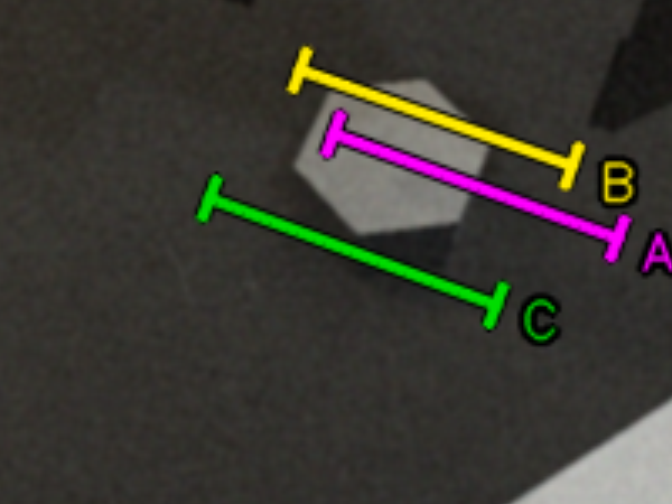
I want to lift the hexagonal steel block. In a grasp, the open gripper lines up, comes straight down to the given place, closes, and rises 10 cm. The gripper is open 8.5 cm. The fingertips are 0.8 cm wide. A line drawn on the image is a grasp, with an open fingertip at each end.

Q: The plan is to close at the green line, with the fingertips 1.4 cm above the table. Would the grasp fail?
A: Yes.
